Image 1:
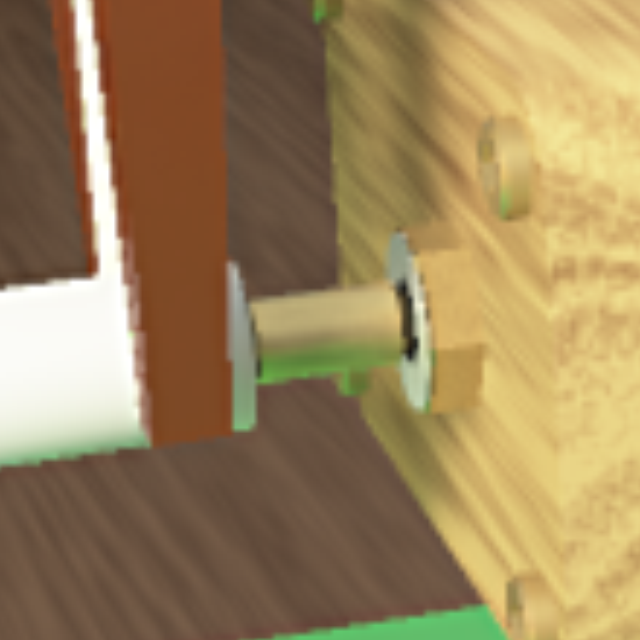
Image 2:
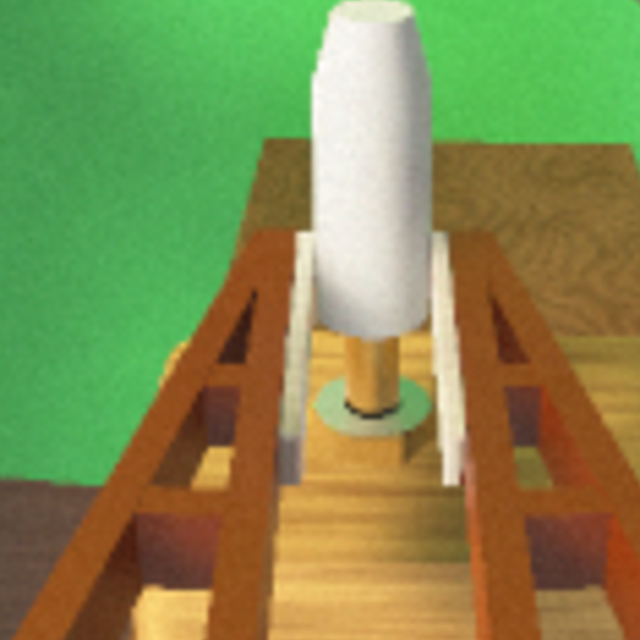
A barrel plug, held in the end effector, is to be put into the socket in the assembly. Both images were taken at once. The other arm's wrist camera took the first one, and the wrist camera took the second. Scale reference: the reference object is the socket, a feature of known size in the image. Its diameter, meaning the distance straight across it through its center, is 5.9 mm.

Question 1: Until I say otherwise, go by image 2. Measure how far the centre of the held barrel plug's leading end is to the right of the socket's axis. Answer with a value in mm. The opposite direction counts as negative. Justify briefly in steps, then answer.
Tip at [372, 402], socket at [372, 403]
Gap along the axis ≈ 0.2 mm
Pushed straight in, it lands at [372, 403]
Its miss has a component of 0.1 px to the left
Scale that way ≈ 9.76 px/mm
Offset = 0.1 / 9.76 = 0.0 mm
Answer: 0.0

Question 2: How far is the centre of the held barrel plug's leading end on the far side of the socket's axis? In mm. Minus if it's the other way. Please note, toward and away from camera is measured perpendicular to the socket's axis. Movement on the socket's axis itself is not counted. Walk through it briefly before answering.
Image 2: tip at [372, 402], socket at [372, 403]
Image 1: tip at [405, 320], socket at [407, 321]
Let g be the gap along the axis, d the offset away from image 2's camera, and s the offset to the right in image 2
s ≈ 0.0 mm
In image 2 it looks 0.1 mm out along the axis: 0.83 g + 0.55 d = 0.1
In image 1 it looks -0.1 mm across the axis (down is positive): 0.96 d - 0.29 s = -0.1
Solving: g = 0.2 mm, d = -0.1 mm
Answer: -0.1

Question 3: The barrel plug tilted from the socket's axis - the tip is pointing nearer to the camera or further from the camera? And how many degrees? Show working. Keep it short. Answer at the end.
Tip at [372, 402]
30 mm back along its center line: [372, 130]
If it were straight, that would be at [372, 130]
The difference has a component of 0.0 px further from the camera
At about 4.19 px/mm, that's 0.0 / 4.19 = 0.0 mm
Its tail end leans asin(0.0 / 30) = 0° that way
Answer: 0°

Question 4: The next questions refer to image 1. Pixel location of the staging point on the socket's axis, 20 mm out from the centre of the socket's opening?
[102, 364]

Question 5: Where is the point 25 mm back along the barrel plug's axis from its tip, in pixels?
[20, 375]

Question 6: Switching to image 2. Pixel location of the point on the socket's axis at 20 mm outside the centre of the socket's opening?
[373, 228]

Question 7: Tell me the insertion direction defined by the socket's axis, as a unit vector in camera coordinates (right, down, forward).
[0.00, 0.93, 0.37]

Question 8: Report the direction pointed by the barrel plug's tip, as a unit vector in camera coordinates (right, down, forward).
[0.00, 0.93, 0.37]

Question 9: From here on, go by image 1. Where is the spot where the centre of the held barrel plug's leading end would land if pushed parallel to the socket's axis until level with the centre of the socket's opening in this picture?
[407, 320]

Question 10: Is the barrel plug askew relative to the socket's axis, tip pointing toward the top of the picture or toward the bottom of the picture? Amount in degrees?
0°
